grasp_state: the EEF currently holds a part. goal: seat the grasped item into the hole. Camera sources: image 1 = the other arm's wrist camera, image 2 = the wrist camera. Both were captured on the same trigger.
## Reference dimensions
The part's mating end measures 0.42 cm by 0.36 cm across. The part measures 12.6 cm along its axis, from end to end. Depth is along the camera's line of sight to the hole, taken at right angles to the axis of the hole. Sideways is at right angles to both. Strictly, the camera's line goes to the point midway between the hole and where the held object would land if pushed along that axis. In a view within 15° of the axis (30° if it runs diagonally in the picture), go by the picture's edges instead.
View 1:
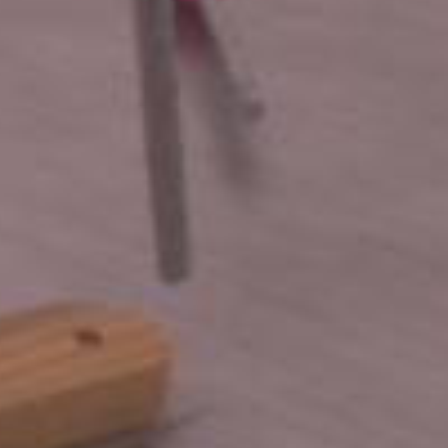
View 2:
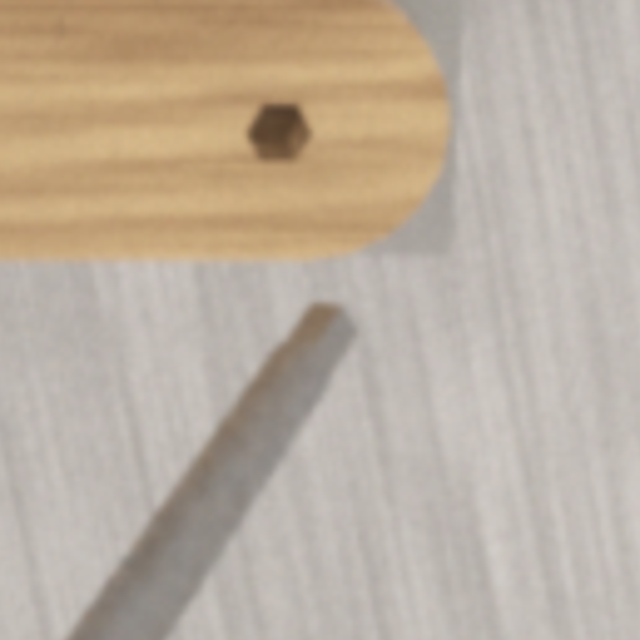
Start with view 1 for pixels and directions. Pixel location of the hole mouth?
(90, 338)
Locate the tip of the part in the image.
(175, 276)
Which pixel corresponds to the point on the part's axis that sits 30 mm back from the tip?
(155, 47)
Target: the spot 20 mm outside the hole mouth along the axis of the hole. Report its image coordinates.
(115, 188)
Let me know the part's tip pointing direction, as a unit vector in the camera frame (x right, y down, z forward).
[0.12, 0.82, 0.57]
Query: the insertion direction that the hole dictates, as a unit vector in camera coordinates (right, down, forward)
[-0.13, 0.91, 0.40]
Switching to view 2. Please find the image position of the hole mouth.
(279, 133)
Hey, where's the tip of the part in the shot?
(327, 329)
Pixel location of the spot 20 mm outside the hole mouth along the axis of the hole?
(317, 212)
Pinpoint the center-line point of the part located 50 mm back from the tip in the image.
(152, 586)
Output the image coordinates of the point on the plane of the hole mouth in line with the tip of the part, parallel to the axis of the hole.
(303, 275)
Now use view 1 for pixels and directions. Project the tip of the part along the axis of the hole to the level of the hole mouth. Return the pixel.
(158, 368)
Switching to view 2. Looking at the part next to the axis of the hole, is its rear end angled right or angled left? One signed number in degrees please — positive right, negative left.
-16
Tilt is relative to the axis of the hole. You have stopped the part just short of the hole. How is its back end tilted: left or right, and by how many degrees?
Left, 16°
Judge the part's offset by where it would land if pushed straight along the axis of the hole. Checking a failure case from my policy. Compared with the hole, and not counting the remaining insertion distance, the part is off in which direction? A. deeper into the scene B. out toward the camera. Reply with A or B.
A
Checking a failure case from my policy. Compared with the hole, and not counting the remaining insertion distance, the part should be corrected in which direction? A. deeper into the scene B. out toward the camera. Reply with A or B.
B
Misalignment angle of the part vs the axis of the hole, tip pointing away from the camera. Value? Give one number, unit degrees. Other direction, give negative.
9
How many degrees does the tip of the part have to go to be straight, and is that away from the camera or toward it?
9°, toward the camera
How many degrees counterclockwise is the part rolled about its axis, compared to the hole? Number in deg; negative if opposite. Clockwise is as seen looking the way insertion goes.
0
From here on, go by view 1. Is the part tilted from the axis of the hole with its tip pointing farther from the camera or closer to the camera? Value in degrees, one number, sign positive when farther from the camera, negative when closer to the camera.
13
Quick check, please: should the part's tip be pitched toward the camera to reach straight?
Yes
